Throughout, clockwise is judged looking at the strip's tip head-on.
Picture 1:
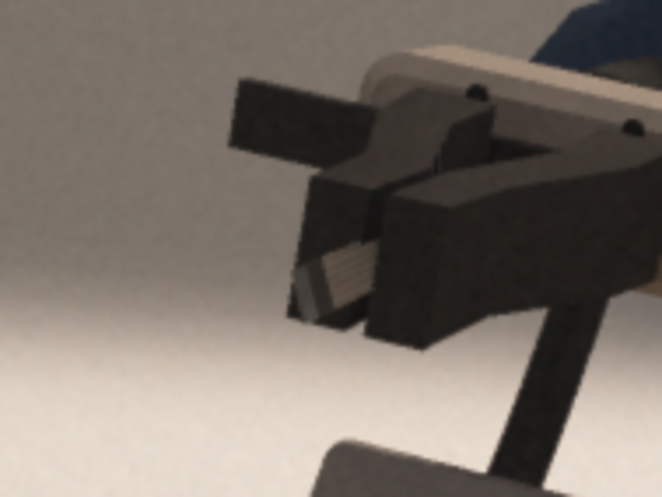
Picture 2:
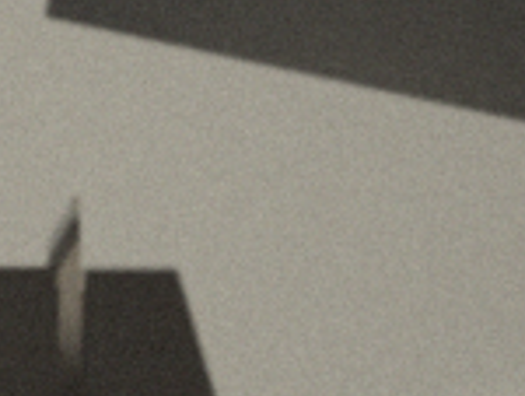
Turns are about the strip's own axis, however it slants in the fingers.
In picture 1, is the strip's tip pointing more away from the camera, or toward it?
toward
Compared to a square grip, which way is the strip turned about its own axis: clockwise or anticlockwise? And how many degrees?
25° anticlockwise
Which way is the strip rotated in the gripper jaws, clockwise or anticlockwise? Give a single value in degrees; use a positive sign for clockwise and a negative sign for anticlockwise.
-25
